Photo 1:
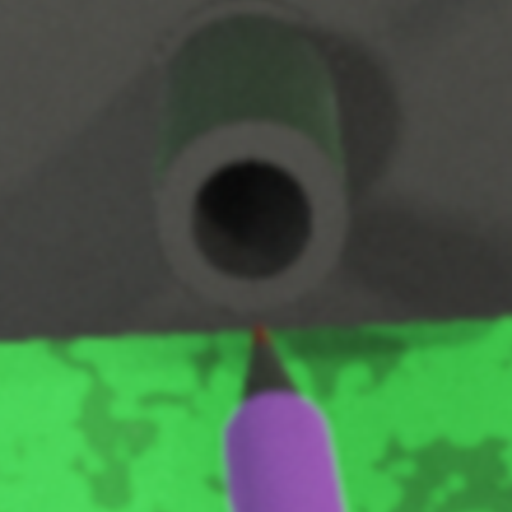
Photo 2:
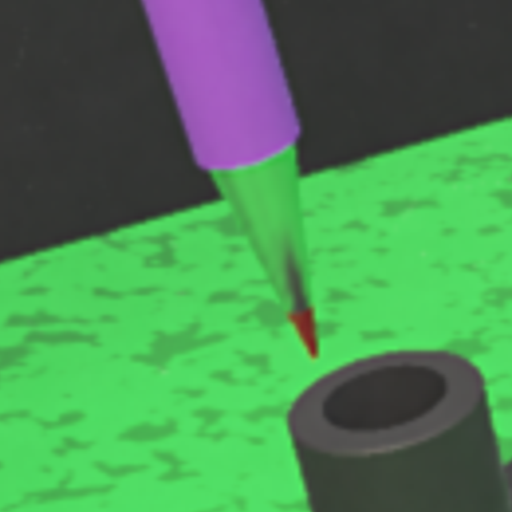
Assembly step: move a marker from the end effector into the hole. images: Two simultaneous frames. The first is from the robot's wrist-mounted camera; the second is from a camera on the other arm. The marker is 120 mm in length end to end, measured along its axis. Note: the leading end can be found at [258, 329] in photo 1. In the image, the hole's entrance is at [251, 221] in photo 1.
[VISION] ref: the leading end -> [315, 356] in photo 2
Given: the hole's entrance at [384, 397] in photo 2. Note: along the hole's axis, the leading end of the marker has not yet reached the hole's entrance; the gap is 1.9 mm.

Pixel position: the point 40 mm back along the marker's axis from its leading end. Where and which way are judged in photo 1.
[282, 483]
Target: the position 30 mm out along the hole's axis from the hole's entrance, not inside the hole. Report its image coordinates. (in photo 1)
[254, 326]
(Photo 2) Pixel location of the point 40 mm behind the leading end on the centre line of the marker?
[223, 69]
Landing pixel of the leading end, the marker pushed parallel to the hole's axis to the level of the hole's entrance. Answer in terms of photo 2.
[318, 369]
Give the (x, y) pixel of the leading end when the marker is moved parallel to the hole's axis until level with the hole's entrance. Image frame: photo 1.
[258, 322]
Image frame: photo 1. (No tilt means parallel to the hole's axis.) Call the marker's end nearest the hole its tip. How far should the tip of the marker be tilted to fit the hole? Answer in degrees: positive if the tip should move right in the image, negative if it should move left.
+3.1°
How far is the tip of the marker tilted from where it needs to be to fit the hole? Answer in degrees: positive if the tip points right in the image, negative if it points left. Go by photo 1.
-3.1°
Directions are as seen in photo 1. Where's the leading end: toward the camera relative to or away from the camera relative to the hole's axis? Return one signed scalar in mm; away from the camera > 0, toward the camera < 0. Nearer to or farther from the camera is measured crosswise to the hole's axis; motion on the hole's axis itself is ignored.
+14
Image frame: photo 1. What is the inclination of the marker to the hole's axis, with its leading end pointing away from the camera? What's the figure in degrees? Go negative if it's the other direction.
+0.1
